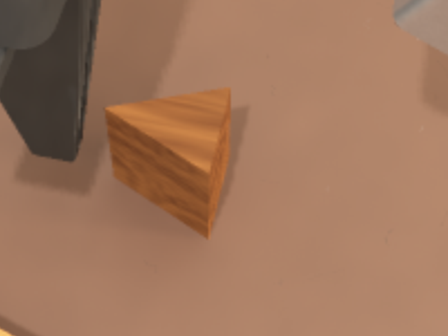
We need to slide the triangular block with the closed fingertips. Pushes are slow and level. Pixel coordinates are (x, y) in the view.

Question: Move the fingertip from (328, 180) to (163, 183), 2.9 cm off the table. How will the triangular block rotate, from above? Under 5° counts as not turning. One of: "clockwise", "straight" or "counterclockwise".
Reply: clockwise
